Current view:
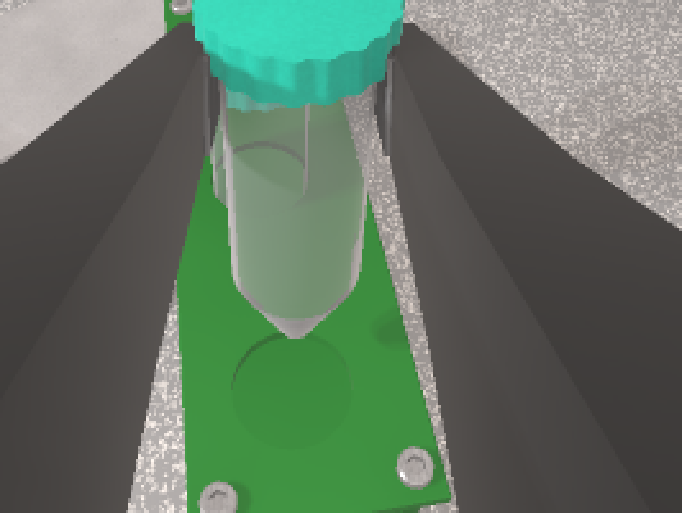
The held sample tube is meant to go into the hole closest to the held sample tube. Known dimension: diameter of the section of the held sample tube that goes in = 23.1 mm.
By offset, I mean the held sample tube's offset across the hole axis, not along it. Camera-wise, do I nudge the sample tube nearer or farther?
nearer
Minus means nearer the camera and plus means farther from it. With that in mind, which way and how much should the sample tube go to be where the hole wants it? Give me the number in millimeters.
-5.3 mm
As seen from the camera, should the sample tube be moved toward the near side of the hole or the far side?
near
